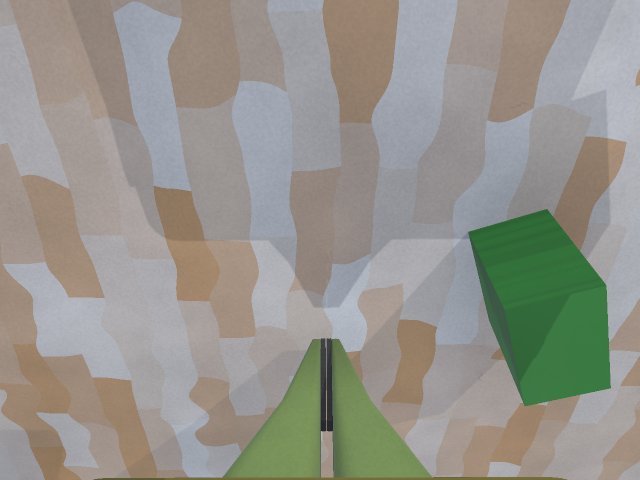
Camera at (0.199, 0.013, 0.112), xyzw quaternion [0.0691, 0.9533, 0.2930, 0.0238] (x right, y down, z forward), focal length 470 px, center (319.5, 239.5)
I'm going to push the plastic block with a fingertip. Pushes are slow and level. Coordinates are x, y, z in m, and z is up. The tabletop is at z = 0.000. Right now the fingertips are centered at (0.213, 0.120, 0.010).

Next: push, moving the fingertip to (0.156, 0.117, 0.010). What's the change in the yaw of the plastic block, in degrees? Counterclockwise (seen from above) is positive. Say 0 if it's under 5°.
39

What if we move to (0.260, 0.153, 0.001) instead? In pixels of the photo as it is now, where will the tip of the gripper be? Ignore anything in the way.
(211, 400)
